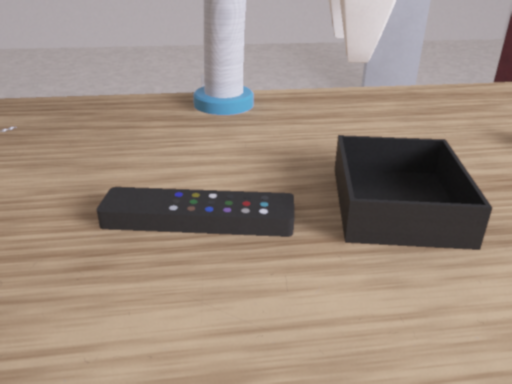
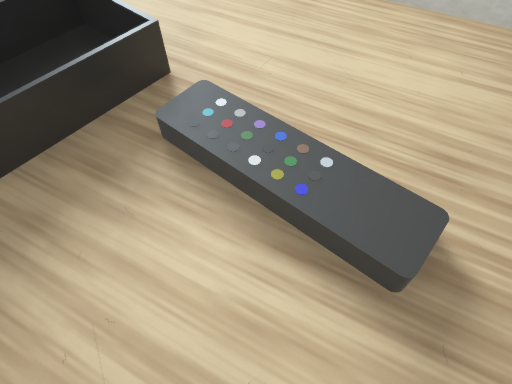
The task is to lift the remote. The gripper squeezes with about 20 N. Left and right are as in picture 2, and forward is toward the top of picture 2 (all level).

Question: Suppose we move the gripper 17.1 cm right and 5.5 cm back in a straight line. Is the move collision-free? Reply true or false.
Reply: true
